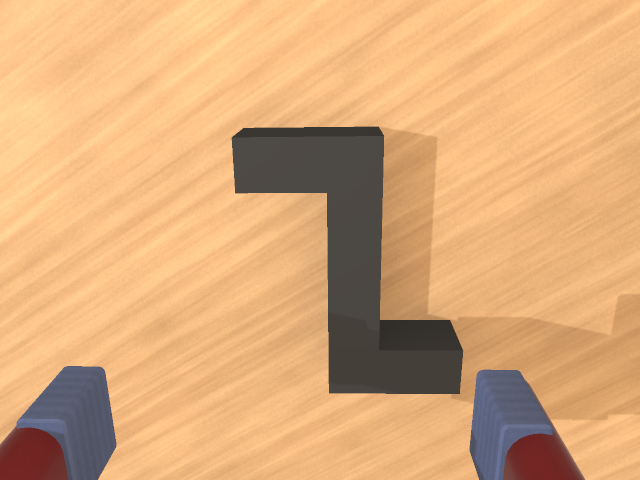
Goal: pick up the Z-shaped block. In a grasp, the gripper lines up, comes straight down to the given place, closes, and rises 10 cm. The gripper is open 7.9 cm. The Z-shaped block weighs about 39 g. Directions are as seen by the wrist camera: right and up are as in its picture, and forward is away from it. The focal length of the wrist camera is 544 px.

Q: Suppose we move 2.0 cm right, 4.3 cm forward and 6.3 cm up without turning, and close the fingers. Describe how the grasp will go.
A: It's held firmly, and lifts cleanly.

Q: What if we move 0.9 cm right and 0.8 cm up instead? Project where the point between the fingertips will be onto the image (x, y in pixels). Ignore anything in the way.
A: (330, 372)

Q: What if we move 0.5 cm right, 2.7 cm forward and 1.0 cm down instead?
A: (312, 415)
